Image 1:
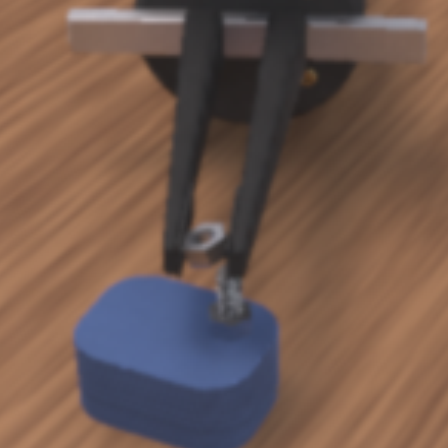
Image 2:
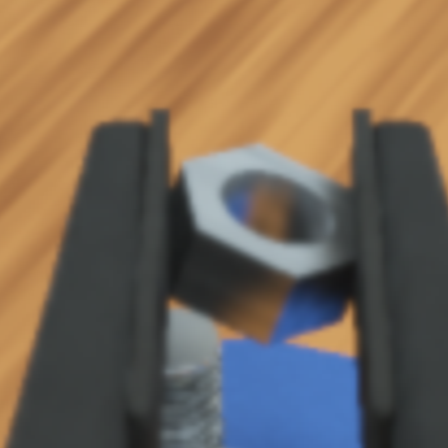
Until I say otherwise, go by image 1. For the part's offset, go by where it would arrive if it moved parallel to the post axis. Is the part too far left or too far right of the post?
left
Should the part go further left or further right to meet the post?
right
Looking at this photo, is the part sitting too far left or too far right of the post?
It's sitting too far left.
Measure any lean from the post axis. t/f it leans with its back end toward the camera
false
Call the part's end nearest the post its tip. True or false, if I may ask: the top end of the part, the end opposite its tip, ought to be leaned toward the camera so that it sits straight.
True
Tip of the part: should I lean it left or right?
Left.
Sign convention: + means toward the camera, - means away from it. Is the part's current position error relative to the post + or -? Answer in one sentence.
The error is -.
